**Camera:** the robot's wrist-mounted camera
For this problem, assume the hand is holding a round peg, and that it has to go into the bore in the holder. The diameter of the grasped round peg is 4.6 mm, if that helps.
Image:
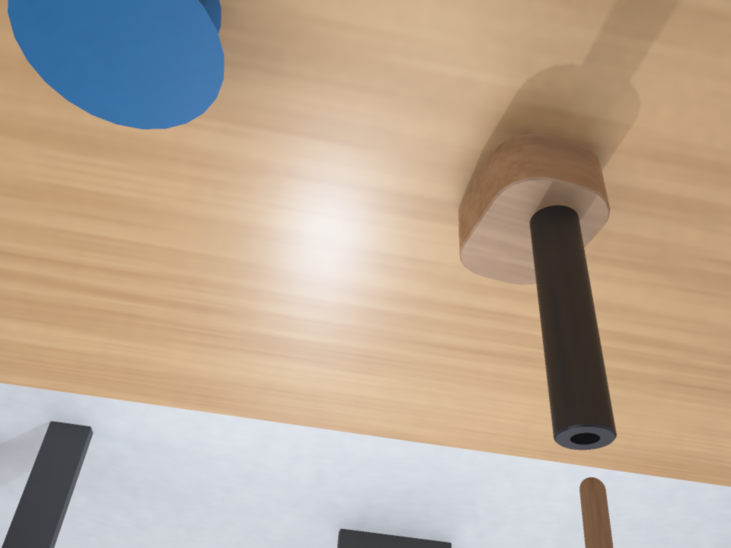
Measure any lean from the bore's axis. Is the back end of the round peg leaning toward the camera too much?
Yes
